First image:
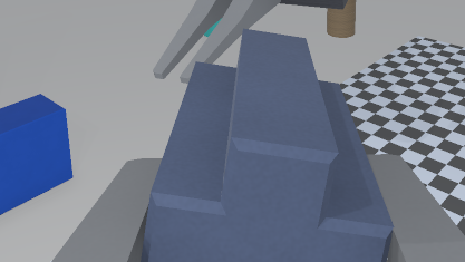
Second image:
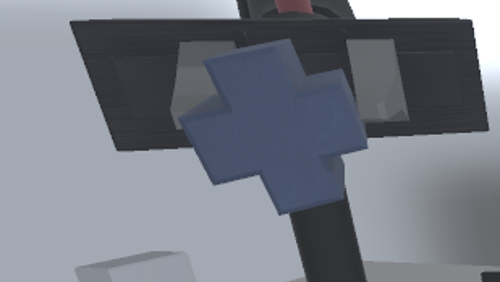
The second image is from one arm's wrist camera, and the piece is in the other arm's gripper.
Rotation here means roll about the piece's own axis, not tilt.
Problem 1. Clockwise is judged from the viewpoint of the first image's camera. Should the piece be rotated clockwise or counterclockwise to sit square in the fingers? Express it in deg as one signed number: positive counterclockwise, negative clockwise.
10
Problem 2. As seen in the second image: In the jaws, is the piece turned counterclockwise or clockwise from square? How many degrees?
counterclockwise, 10 degrees
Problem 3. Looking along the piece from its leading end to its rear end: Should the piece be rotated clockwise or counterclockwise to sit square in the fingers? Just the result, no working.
clockwise
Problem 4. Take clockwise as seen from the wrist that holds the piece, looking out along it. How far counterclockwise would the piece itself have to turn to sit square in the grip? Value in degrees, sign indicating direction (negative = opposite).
10
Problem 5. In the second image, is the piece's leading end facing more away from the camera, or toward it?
toward
